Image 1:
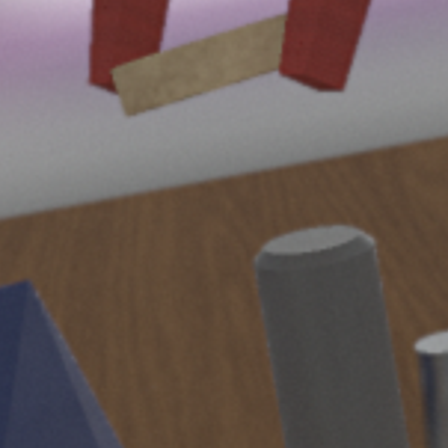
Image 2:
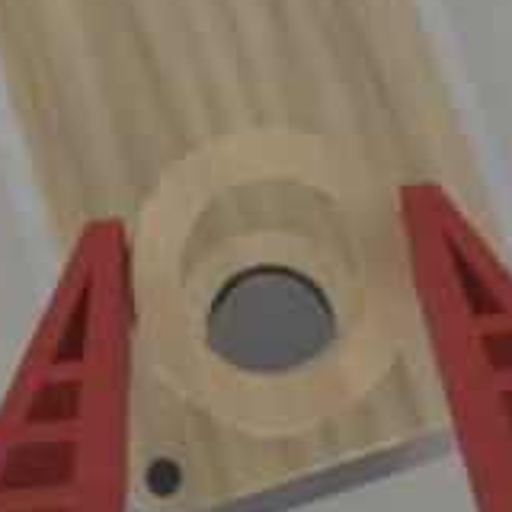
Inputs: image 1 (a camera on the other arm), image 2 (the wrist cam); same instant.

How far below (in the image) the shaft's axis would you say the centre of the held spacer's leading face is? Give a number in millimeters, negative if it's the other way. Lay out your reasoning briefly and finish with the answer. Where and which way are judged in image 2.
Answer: Leading end at (263, 274), shaft at (272, 355)
Gap along the axis ≈ 20.4 mm
Pushed straight on, it lands at (264, 271)
Its miss has a component of 83.1 px up in the image
Scale that way ≈ 10.24 px/mm
Offset = 83.1 / 10.24 = 8.1 mm
Answer: -8.1
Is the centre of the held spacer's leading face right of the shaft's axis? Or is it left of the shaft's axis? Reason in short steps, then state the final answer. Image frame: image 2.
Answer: Leading end at (263, 274), shaft at (272, 355)
Gap along the axis ≈ 20.4 mm
Pushed straight on, it lands at (264, 271)
Its miss has a component of 7.1 px left
Scale that way ≈ 9.77 px/mm
Offset = 7.1 / 9.77 = 0.7 mm
Answer: Left
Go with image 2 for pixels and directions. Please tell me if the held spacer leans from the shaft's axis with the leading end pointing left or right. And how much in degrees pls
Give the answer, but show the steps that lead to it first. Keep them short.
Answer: Leading end at (263, 274)
10 mm back along its center line: (285, 275)
If it were straight, that would be at (263, 276)
The difference has a component of 22.1 px right
At about 11.69 px/mm, that's 22.1 / 11.69 = 1.9 mm
Its tail end leans asin(1.9 / 10) = 11° that way, so its leading end points left
Answer: 11° left
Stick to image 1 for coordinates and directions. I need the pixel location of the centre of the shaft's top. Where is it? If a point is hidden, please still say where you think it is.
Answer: (311, 239)
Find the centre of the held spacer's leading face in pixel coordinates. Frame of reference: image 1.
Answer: (235, 83)
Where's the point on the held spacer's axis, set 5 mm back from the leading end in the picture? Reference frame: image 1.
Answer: (221, 40)
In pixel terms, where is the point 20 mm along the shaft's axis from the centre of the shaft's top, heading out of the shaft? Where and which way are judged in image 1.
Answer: (282, 70)
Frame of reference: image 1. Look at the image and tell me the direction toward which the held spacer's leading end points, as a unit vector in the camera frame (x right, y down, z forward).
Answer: [0.30, 0.95, -0.05]
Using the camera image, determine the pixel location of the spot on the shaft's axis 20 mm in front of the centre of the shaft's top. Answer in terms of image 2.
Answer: (273, 368)
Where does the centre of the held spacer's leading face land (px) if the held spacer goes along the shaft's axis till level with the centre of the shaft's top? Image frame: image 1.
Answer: (265, 260)
